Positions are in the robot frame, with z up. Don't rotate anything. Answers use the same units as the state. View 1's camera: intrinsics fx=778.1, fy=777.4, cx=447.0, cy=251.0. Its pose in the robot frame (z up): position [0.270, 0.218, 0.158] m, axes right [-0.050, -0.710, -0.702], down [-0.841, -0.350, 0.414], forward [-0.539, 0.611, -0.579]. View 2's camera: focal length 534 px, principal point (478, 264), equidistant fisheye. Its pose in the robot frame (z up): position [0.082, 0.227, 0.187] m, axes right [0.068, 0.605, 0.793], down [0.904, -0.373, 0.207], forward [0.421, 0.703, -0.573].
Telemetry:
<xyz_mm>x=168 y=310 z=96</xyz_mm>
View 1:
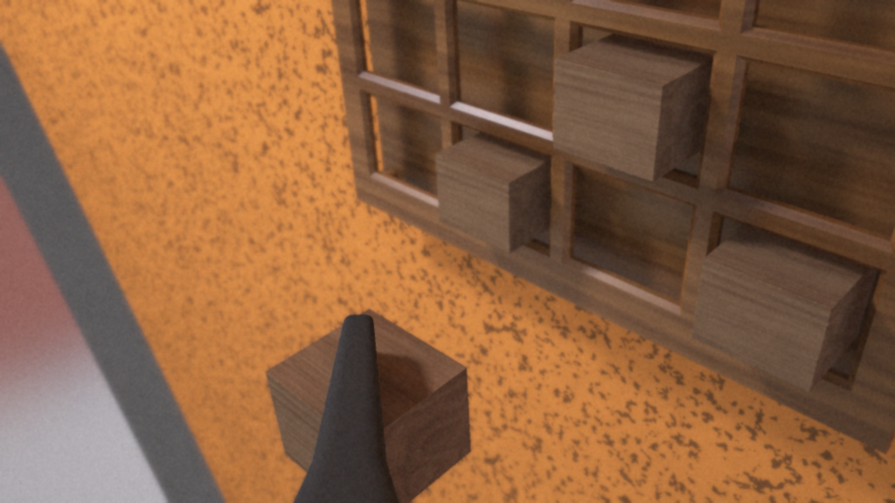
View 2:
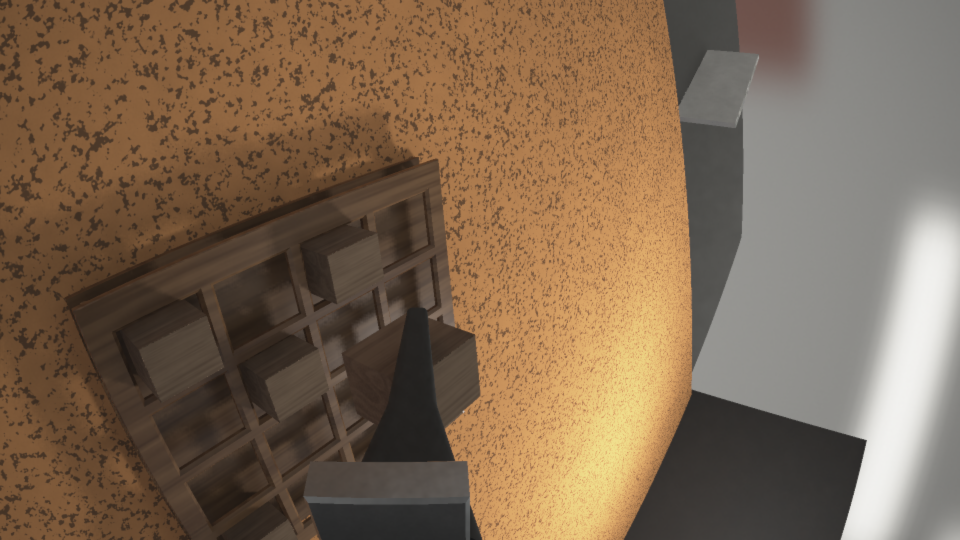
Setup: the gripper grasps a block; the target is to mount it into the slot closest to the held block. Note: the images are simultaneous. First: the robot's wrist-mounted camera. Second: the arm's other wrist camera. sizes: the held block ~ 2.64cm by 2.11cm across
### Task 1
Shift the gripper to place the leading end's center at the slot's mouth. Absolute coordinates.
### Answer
x=168 y=310 z=28
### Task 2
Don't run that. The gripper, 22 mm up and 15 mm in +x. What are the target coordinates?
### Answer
x=183 y=310 z=118
